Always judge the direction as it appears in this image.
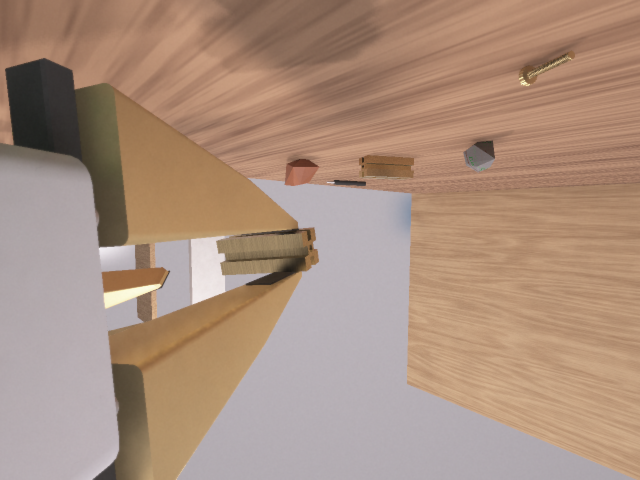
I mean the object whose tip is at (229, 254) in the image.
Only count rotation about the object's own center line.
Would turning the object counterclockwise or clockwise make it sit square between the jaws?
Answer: clockwise
